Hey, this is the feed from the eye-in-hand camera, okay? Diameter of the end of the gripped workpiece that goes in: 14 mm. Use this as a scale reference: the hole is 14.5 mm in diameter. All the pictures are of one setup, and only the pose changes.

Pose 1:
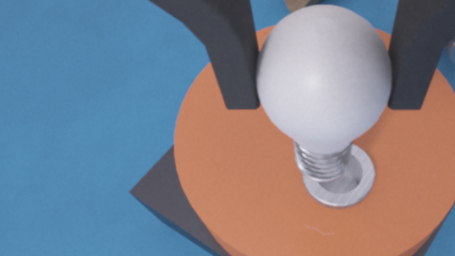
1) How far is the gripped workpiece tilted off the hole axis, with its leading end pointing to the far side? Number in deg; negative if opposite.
-2
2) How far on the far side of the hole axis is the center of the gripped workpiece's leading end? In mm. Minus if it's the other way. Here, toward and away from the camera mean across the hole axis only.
-7.3
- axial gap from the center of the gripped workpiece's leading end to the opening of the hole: 21.0 mm

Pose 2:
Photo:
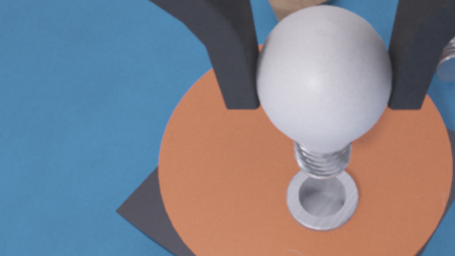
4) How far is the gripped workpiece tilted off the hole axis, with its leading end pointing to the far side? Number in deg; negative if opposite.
0
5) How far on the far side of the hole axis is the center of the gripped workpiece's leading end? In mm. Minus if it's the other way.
0.0
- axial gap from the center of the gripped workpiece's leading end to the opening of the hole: 24.2 mm

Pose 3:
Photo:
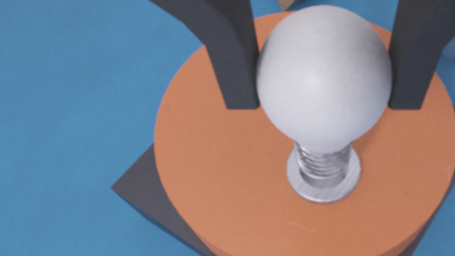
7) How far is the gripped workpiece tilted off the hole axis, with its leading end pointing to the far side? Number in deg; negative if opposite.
0
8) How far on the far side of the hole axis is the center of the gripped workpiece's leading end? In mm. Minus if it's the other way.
-5.9
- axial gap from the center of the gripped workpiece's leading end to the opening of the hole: 16.9 mm

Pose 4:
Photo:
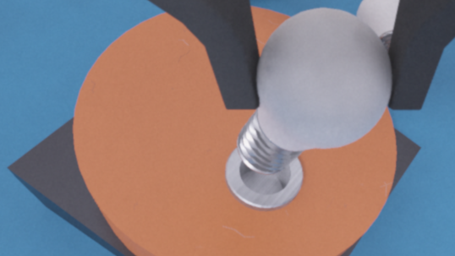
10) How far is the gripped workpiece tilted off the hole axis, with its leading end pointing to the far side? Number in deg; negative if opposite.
-3
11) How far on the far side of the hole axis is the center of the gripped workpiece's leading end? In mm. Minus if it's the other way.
-3.5
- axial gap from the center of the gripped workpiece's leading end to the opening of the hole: 17.3 mm
